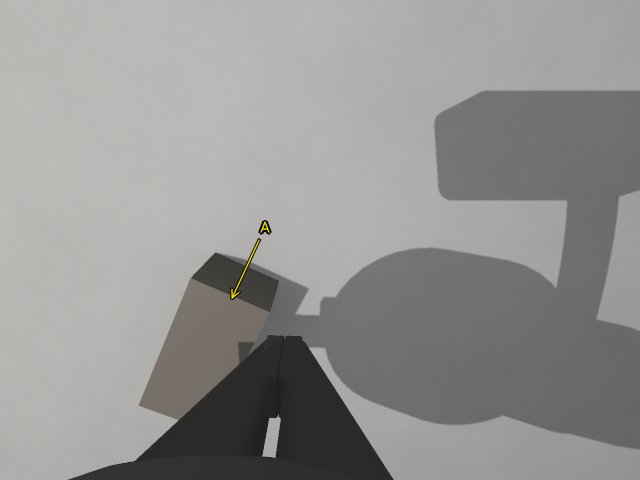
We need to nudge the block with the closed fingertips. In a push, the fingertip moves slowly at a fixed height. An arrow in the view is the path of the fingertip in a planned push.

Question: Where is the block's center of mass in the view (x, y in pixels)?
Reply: [212, 340]
